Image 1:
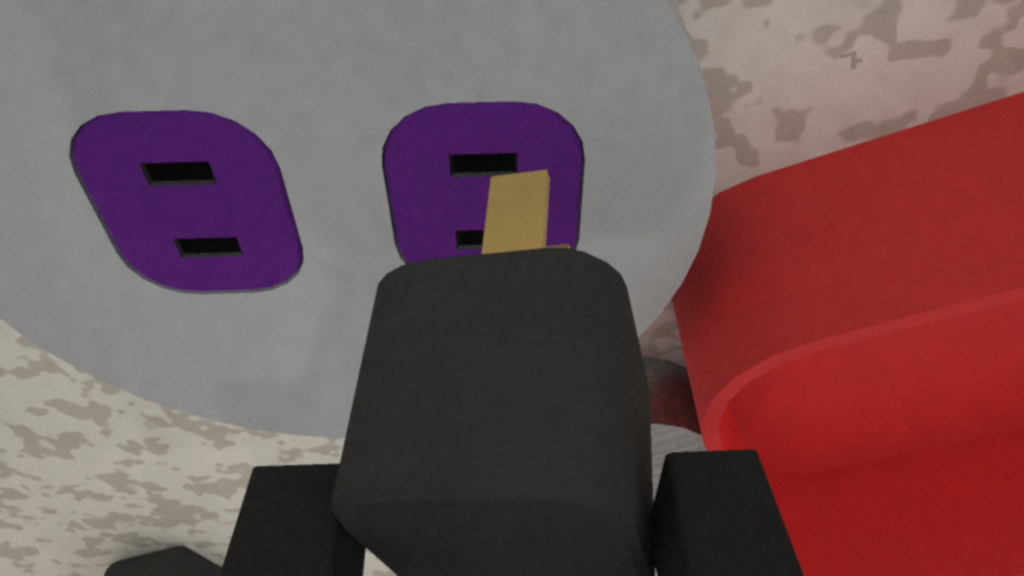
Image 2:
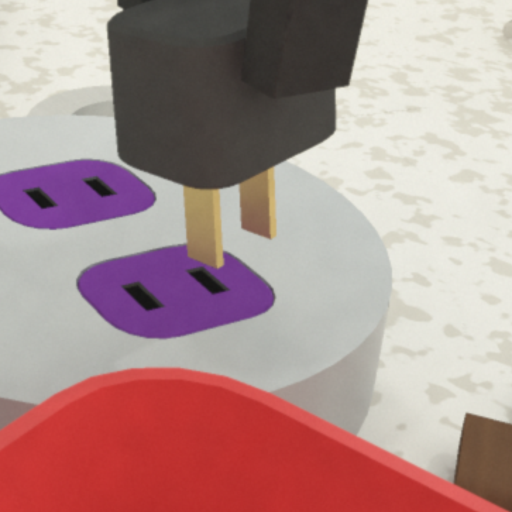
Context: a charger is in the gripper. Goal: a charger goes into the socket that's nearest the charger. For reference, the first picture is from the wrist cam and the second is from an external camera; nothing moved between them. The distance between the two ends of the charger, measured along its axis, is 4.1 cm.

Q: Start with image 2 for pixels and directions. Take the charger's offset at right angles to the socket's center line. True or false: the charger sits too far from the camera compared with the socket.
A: False

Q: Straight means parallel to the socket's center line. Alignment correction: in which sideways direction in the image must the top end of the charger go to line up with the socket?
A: Right

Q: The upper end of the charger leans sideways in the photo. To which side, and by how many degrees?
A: Left, 8.5°

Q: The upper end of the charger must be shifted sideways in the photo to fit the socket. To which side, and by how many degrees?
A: Right, 8.5°

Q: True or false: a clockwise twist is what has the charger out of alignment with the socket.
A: False

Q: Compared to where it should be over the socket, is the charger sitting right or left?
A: right
